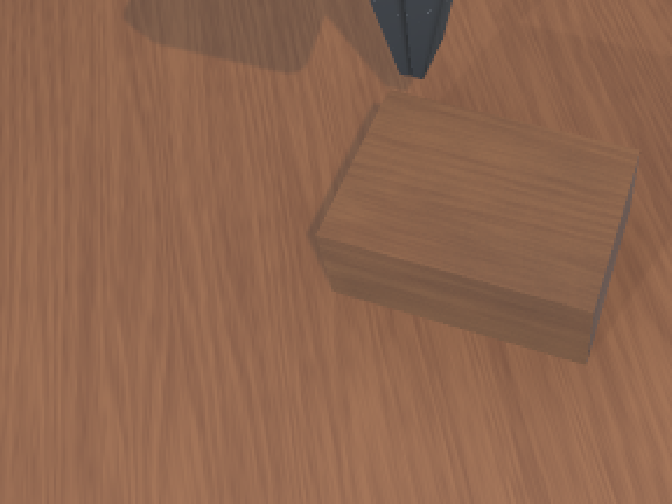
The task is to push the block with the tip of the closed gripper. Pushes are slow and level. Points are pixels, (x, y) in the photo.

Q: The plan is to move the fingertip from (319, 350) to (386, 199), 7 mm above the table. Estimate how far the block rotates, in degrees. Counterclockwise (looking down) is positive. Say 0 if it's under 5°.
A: -40
